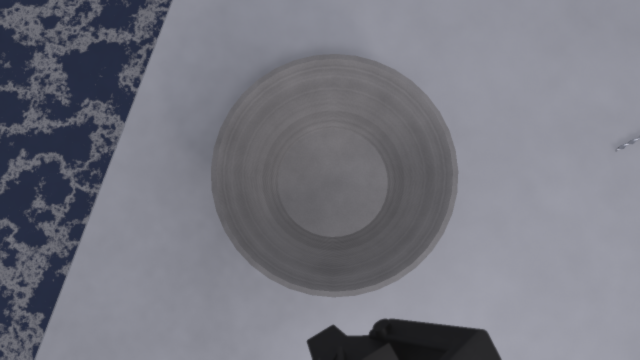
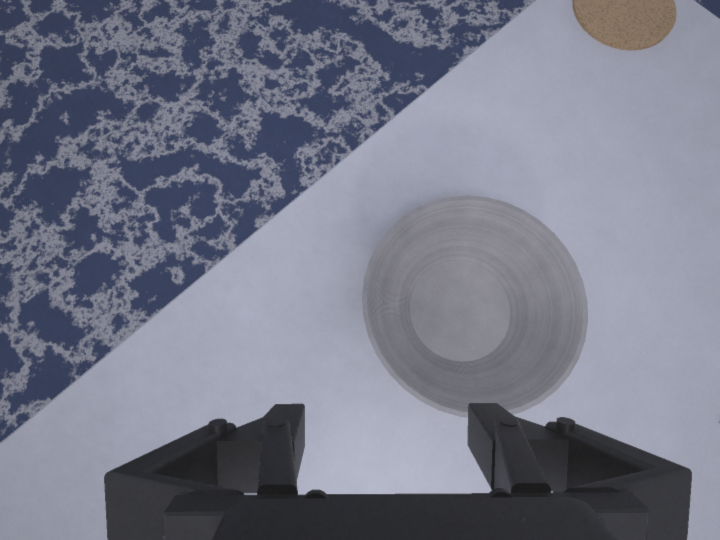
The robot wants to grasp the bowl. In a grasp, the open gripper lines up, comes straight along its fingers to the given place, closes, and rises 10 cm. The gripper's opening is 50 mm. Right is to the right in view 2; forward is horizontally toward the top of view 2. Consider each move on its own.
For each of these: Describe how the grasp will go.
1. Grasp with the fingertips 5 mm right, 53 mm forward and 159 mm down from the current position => The fingers miss it, and close on air.
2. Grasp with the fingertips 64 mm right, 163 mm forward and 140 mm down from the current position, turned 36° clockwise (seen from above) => The fingers miss it, and close on air.
